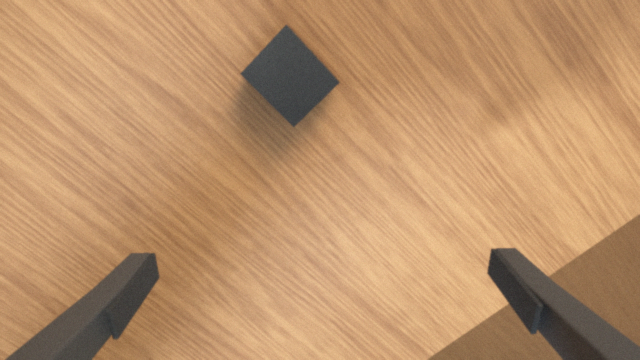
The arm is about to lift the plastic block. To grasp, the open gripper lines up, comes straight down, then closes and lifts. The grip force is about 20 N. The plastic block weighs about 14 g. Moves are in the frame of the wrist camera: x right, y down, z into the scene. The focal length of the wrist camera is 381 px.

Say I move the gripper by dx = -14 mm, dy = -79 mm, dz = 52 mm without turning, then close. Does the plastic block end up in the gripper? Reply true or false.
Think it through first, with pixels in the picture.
Open fingertips: [176, 71] and [410, 67]
Their height above the table: 6 mm
Way in: clear.
The fingers overlap it by 9 mm from their tips.
Width at the pads: 43 mm
Once gripped, the pads press on it about 10° from head-on.
Weight: about 14 g
Center of mass: [291, 76], 3 mm horizontally from the middle of where it's gripped
The pads can hold that.
Answer: true
